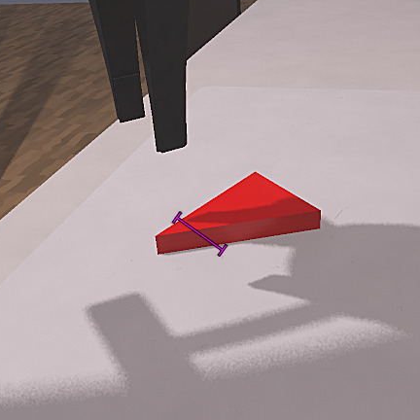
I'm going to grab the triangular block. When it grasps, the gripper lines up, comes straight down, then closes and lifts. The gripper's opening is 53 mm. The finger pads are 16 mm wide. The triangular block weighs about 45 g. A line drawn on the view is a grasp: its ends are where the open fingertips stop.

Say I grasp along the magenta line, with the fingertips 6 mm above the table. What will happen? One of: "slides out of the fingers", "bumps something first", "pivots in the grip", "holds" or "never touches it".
holds
